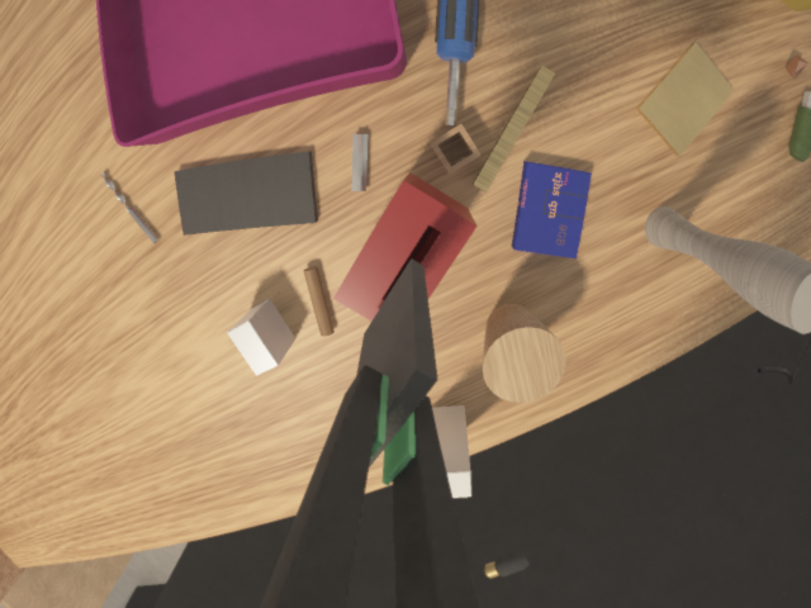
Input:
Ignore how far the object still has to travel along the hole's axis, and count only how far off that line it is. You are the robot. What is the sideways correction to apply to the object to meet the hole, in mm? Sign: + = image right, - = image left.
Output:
+4.9 mm
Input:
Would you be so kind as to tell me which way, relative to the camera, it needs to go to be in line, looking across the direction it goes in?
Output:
Toward the camera
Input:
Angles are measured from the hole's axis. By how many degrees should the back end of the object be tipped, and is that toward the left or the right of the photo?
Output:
4°, toward the left.
